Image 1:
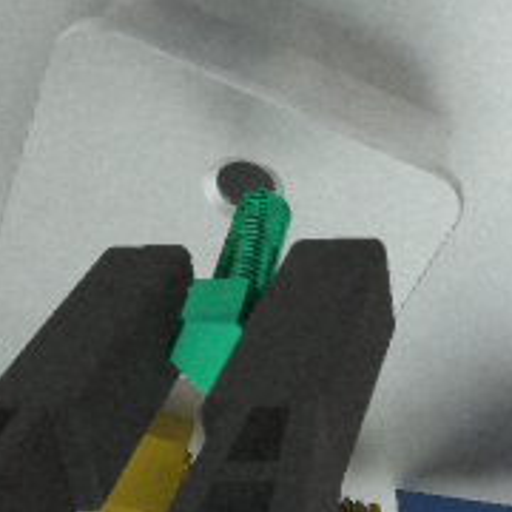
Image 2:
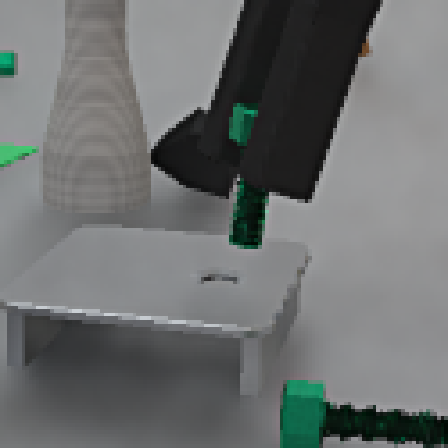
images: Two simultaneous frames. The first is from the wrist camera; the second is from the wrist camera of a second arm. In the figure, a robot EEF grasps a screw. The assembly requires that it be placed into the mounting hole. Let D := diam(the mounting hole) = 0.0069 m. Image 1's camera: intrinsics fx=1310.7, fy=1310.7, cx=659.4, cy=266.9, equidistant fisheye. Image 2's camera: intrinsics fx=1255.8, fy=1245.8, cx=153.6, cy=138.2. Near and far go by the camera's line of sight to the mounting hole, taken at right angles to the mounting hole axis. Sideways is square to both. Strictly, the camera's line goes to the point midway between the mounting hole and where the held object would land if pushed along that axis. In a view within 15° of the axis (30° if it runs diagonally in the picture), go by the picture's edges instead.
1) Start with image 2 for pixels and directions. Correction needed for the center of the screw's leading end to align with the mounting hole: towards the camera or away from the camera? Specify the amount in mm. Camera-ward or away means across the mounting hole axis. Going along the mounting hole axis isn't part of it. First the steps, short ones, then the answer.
Image 2: tip at (244, 243), mounting hole at (219, 277)
Image 1: tip at (264, 211), mounting hole at (243, 190)
Let g be the gap along the axis, d the offset away from image 2's camera, and s the offset to the right in image 2
s ≈ 4.2 mm
In image 2 it looks 5.8 mm out along the axis: 0.95 g + 0.32 d = 5.8
In image 1 it looks 2.8 mm across the axis (right is positive): -0.99 d - 0.1 s = 2.8
Solving: g = 7.2 mm, d = -3.3 mm
Answer: away, 3.3 mm
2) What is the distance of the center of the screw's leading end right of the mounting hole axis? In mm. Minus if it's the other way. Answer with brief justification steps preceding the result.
Tip at (244, 243), mounting hole at (219, 277)
Gap along the axis ≈ 7.3 mm
Pushed straight in, it lands at (243, 283)
Its miss has a component of 24.4 px right
Scale that way ≈ 5.75 px/mm
Offset = 24.4 / 5.75 = 4.2 mm
Answer: 4.2
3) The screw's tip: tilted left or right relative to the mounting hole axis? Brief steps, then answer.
Tip at (244, 243)
10 mm back along its center line: (253, 188)
If it were straight, that would be at (246, 187)
The difference has a component of 7.1 px right
At about 5.9 px/mm, that's 7.1 / 5.9 = 1.2 mm
Its rear end leans asin(1.2 / 10) = 7° that way, so its tip points left
Answer: left
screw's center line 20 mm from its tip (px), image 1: (226, 330)
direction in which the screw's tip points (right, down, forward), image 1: [-0.06, -0.58, 0.81]
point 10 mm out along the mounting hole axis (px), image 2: (220, 222)
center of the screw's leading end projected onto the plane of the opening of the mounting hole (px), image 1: (278, 168)
